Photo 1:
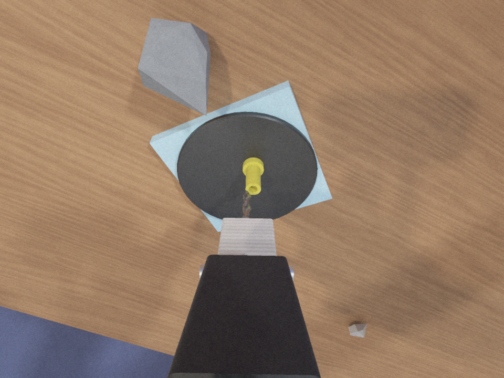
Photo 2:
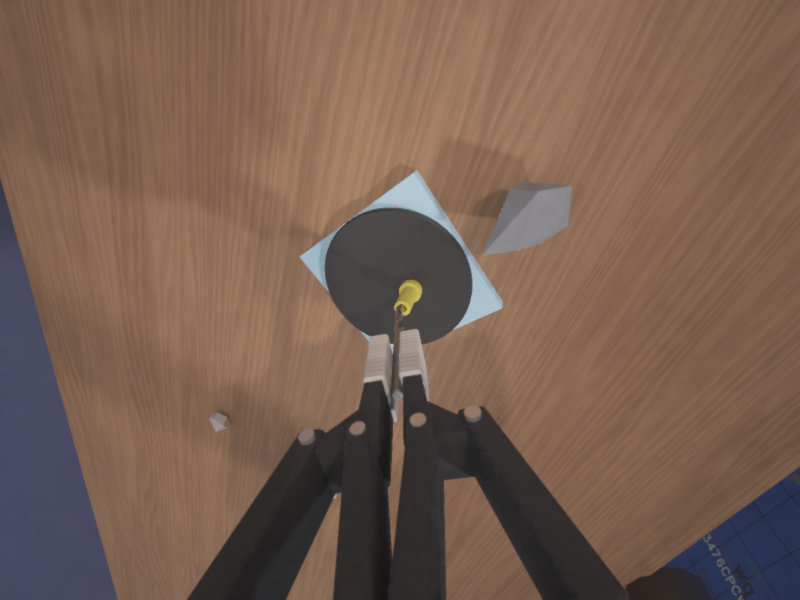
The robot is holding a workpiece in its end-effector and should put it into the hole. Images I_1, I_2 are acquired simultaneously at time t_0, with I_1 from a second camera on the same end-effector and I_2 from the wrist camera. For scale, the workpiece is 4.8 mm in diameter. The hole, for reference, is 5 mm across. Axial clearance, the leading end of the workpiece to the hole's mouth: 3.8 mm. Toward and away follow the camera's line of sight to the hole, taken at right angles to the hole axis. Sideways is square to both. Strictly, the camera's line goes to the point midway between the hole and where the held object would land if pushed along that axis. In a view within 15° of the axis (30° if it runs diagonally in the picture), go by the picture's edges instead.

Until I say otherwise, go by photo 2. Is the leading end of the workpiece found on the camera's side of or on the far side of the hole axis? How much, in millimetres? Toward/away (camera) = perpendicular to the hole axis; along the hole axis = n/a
camera's side, 2.8 mm
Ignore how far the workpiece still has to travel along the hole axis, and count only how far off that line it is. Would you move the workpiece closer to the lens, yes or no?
No
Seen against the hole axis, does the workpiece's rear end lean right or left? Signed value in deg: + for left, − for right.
-12
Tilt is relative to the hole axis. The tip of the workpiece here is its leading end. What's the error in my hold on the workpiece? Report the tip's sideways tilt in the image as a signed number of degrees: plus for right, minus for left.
-12°
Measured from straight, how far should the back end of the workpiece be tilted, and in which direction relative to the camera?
8°, away from the camera
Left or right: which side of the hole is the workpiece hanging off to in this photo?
left
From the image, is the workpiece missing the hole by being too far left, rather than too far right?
Yes
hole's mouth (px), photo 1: (253, 189)
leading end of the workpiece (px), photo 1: (247, 193)
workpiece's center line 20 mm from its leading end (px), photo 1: (246, 212)
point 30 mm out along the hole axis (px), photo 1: (253, 229)
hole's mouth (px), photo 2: (402, 308)
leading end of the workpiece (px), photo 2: (399, 306)
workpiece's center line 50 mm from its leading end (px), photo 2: (398, 367)
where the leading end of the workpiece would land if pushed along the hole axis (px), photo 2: (401, 303)
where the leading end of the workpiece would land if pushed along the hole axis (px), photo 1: (247, 189)
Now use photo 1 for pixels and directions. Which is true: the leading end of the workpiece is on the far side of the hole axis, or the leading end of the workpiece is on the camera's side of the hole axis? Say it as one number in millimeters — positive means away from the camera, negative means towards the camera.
-0.1
